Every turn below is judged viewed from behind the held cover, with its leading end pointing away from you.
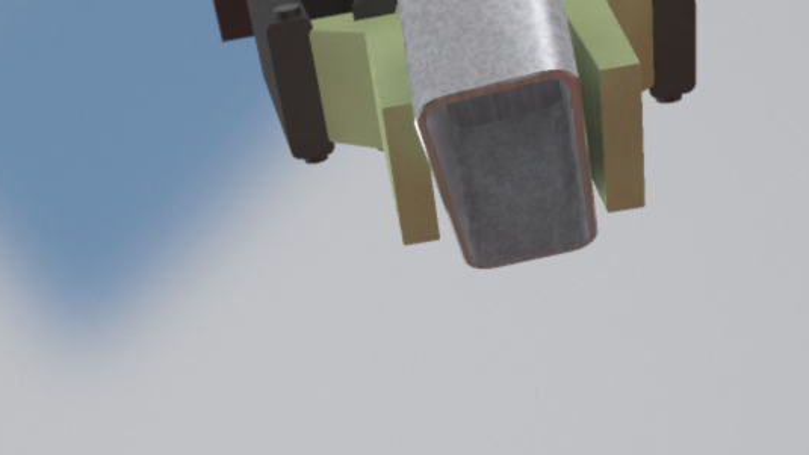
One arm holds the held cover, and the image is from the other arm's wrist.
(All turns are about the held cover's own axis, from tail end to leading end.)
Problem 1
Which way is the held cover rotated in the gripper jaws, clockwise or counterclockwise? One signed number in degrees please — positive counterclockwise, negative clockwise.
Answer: -6.9
